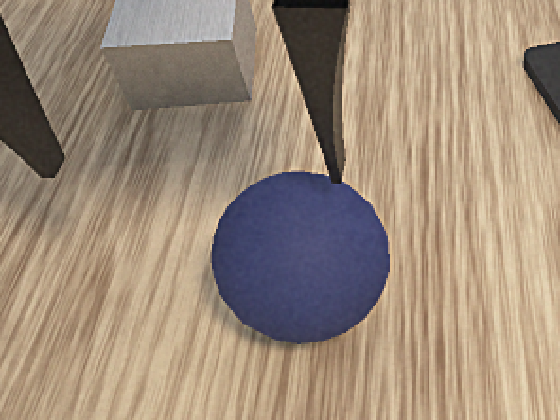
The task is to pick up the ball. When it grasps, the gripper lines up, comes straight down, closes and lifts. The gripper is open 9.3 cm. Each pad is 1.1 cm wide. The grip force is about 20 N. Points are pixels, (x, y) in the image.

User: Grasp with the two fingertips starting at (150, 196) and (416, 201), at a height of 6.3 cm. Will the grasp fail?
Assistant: Yes
